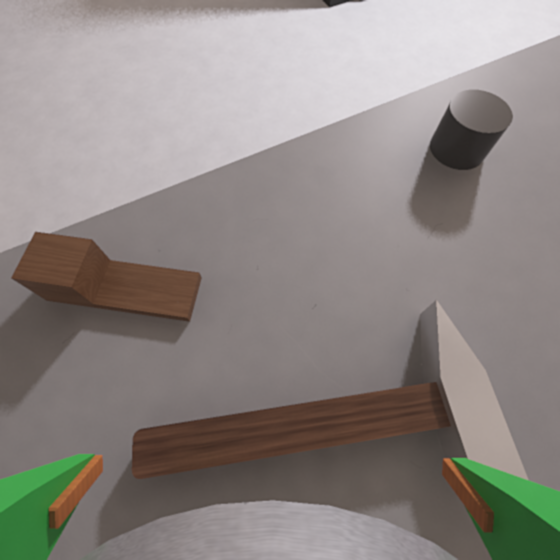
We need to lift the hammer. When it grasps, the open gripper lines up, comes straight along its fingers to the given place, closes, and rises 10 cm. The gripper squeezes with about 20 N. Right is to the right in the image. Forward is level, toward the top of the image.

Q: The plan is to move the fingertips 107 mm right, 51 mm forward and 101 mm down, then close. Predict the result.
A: It's held firmly, and lifts cleanly.

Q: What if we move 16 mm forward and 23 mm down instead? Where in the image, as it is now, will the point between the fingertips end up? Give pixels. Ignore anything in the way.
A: (273, 416)

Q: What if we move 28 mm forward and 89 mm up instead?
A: (274, 254)

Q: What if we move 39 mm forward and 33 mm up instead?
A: (274, 318)

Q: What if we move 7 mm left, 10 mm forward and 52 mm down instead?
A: (258, 435)
